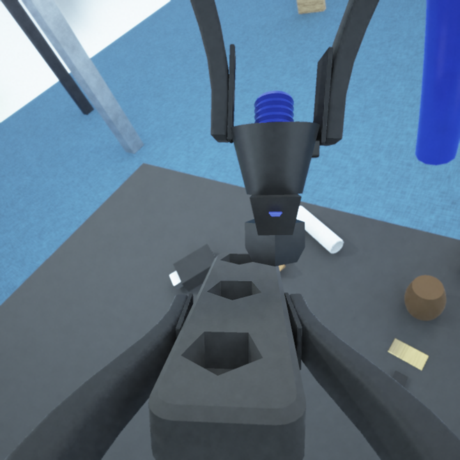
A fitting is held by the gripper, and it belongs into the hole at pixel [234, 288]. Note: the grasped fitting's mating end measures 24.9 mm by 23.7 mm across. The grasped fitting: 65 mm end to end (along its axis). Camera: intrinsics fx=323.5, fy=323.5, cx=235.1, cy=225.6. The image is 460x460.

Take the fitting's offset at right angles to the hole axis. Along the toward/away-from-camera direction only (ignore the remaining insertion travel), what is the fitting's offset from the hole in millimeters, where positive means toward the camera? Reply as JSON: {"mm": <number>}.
{"mm": 9.3}

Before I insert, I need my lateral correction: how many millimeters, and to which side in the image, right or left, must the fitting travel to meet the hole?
18.2 mm, left
